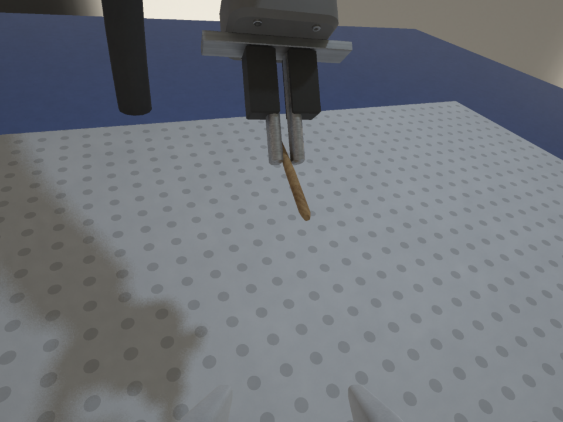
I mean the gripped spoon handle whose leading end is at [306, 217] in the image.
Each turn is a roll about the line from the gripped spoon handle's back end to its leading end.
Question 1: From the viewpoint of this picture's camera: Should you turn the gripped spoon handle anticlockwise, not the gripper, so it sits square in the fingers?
no
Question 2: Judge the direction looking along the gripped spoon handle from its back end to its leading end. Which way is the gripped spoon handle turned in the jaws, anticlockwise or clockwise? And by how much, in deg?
clockwise, 31 degrees
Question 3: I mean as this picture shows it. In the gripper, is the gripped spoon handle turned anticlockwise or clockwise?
anticlockwise
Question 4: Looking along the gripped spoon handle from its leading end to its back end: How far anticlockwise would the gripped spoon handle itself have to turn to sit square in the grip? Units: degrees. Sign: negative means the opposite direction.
-31
